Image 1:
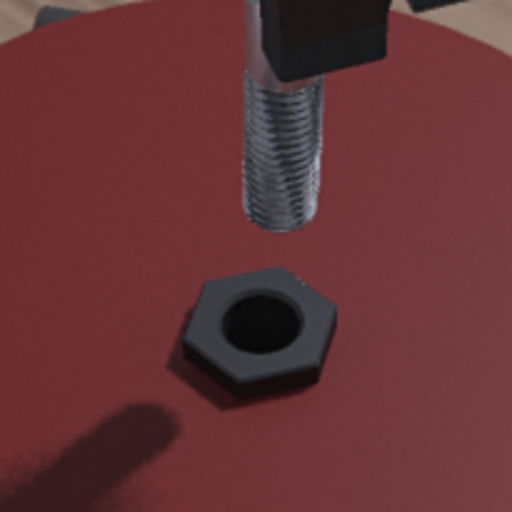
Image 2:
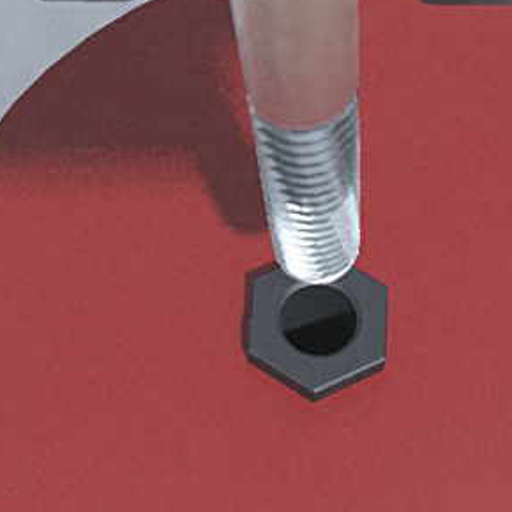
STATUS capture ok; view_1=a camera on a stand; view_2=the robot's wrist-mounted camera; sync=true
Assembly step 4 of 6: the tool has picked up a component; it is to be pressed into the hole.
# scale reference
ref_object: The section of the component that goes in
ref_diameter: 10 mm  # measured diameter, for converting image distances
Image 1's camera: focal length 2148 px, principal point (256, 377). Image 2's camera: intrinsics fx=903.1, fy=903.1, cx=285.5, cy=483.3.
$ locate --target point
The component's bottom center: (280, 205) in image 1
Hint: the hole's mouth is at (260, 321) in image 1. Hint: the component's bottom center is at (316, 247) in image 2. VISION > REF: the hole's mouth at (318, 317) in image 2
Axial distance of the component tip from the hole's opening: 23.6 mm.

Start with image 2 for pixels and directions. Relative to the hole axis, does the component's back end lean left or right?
Left
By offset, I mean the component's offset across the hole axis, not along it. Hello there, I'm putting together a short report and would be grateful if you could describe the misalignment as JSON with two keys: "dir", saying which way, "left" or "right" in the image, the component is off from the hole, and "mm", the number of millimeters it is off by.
{"dir": "left", "mm": 1.1}
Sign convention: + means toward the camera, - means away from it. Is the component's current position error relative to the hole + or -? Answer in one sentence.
The error is +.
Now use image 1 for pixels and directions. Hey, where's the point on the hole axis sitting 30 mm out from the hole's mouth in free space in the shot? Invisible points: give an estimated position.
(256, 169)
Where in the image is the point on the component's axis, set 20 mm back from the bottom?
(283, 104)
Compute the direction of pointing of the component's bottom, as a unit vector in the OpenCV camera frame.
[-0.01, 0.57, 0.83]
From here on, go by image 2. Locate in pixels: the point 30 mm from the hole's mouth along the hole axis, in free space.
(331, 196)
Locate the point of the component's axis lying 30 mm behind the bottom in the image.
(300, 61)
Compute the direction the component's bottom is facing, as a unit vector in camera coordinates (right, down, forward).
[0.08, 0.27, 0.96]
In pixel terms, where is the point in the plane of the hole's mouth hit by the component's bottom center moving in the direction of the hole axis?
(309, 334)
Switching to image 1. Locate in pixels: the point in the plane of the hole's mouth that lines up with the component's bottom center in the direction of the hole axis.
(281, 323)
